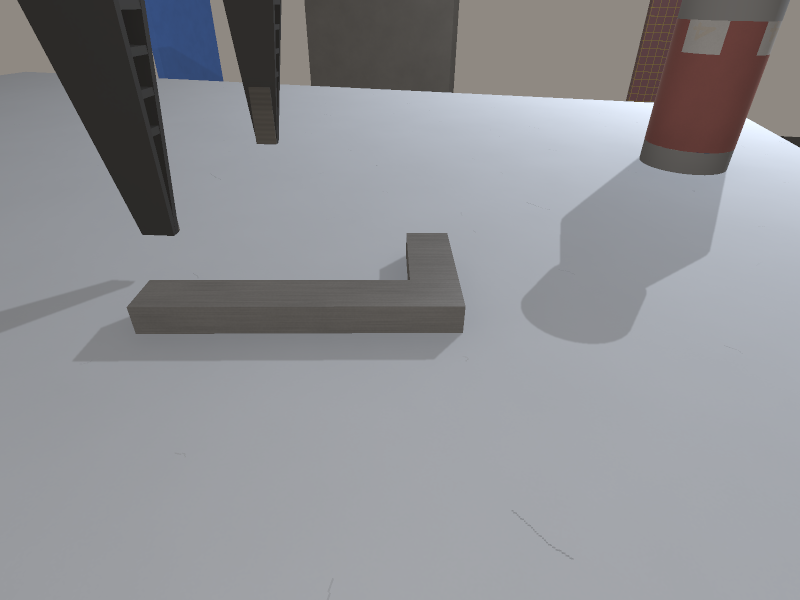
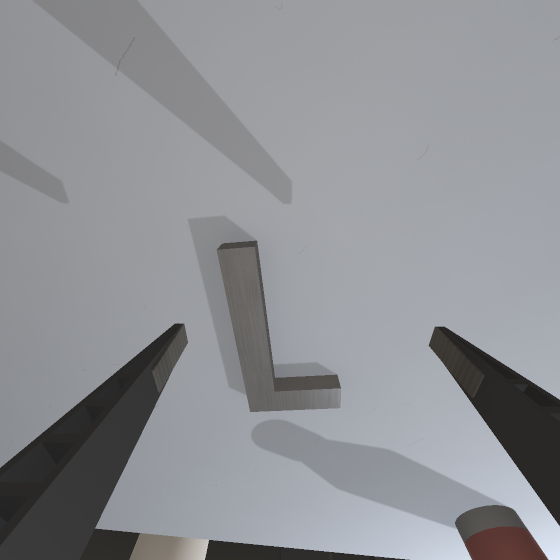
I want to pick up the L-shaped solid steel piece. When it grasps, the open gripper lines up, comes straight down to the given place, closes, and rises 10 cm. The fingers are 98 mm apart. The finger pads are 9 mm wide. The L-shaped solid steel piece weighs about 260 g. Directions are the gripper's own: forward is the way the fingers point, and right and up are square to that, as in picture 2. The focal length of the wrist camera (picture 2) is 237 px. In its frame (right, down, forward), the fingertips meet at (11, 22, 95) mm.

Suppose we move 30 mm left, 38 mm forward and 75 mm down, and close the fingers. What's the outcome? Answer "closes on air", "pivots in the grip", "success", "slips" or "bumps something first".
bumps something first

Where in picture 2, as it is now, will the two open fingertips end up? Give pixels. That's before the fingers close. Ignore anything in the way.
(182, 388) and (326, 390)

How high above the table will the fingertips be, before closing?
6 mm
